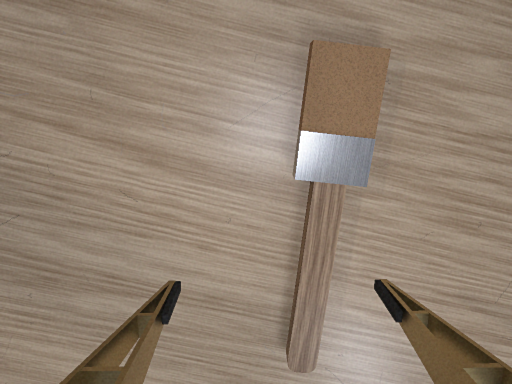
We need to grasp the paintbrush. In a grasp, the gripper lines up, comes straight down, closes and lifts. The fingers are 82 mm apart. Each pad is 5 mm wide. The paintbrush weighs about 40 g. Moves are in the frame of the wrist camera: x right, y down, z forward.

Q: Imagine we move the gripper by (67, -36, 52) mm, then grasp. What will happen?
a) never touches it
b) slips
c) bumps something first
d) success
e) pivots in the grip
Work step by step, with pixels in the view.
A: Open fingertips: (317, 197) and (462, 196)
Their height above the table: 6 mm
Way in: a finger hits the paintbrush at (318, 197).
Answer: c

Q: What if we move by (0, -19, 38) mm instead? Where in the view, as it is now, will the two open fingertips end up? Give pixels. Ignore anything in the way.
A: (195, 230) and (351, 229)

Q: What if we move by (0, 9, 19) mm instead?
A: (189, 294) and (361, 292)

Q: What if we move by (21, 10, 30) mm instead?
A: (233, 289) and (395, 288)

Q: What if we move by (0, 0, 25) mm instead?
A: (191, 272) and (357, 271)

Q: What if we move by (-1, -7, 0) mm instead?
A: (178, 268) and (370, 267)

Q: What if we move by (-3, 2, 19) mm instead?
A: (183, 279) and (355, 278)
